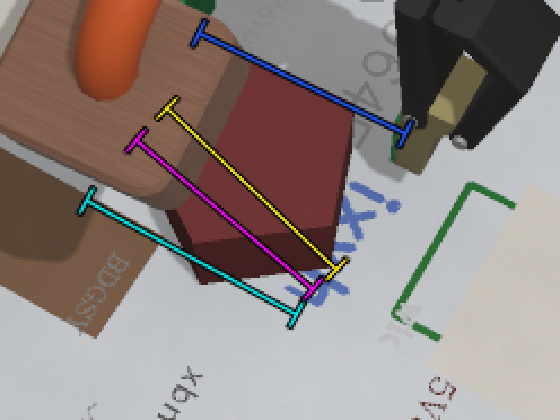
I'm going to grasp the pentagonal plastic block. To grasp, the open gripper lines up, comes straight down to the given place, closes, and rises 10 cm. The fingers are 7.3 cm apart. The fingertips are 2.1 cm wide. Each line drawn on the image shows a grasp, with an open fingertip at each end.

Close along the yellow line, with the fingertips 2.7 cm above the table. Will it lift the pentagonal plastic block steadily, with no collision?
Yes
